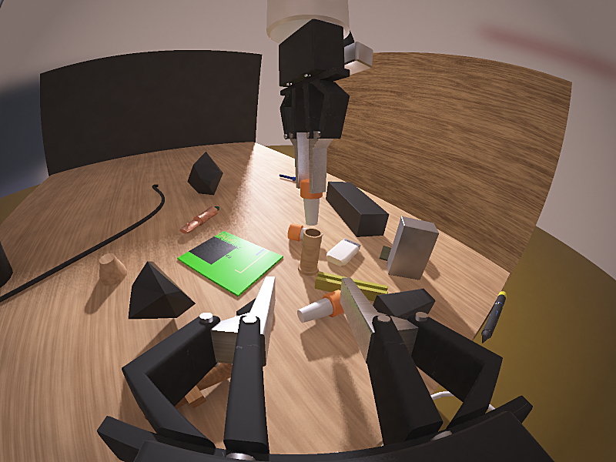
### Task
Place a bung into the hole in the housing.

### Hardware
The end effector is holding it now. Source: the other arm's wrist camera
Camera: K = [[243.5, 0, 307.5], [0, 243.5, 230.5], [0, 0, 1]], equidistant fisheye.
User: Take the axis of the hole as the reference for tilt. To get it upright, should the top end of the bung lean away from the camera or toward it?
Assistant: toward
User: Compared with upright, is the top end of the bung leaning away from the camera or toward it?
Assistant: away
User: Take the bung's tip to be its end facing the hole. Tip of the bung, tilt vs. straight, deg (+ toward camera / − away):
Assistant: 7°
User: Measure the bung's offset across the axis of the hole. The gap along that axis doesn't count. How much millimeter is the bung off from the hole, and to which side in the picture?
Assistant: 2.3 mm to the left
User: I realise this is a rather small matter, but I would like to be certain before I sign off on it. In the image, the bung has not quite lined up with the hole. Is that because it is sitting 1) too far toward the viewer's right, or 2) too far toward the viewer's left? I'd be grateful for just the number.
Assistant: 2
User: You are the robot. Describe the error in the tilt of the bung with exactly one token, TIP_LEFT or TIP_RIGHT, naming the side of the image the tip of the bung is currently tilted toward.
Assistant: TIP_RIGHT
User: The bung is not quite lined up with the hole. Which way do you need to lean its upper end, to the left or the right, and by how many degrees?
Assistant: To the right, 7°
